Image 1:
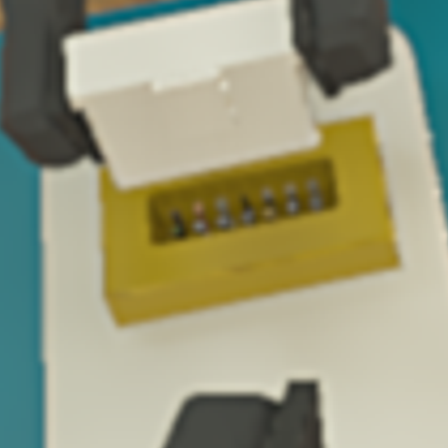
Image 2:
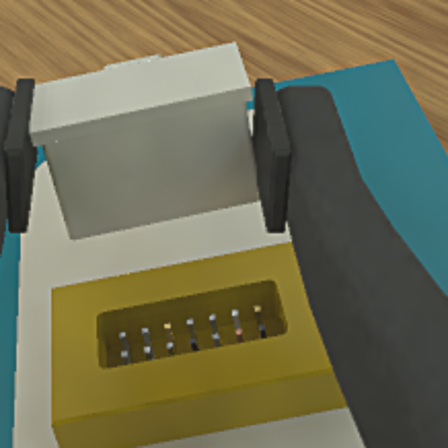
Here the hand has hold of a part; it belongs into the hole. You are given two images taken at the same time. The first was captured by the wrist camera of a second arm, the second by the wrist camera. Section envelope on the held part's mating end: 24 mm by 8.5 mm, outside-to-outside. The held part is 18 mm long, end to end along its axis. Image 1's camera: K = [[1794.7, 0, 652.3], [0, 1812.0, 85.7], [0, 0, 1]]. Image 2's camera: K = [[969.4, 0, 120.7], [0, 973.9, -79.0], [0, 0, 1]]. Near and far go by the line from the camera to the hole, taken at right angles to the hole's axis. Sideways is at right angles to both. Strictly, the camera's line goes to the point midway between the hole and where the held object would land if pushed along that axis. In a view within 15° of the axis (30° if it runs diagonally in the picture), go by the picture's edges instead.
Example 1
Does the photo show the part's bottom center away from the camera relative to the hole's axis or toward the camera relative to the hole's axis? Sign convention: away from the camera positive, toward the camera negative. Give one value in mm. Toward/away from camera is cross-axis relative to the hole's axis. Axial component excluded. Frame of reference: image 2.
+4.3

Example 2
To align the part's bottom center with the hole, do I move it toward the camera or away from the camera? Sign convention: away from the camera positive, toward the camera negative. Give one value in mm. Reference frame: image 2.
-4.3

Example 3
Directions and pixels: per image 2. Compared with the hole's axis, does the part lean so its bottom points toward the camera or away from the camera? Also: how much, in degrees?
0.0°

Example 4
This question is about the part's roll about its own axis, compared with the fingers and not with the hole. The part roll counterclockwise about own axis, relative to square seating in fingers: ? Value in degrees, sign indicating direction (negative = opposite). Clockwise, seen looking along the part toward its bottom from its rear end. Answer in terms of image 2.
+4.9

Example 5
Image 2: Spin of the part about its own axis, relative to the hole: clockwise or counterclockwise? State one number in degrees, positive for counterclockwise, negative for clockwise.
+1.1
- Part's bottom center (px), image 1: [216, 141]
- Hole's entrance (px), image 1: [242, 200]
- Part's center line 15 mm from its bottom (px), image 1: [187, 59]
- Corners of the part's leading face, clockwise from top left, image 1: [113, 136], [310, 93], [319, 146], [117, 190]
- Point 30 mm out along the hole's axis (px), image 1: [189, 46]
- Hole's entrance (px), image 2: [189, 323]
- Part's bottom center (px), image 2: [162, 198]
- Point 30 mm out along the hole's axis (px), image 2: [147, 143]
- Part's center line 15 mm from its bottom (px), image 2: [140, 103]
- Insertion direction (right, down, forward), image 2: [0.19, 0.87, 0.45]
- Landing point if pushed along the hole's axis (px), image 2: [184, 296]
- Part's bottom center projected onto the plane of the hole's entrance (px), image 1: [246, 227]
